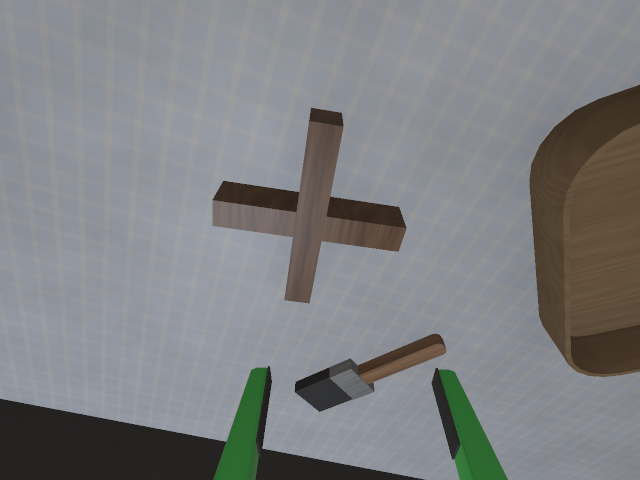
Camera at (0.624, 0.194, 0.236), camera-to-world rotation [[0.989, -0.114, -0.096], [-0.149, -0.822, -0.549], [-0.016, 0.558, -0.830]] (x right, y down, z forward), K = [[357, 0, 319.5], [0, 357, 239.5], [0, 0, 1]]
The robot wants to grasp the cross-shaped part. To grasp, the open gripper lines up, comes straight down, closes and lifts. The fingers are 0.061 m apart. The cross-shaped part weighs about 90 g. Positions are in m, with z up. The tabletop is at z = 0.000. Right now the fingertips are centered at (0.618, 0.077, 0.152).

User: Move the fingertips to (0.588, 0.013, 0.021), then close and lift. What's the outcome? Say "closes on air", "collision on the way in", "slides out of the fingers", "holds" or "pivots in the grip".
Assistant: holds
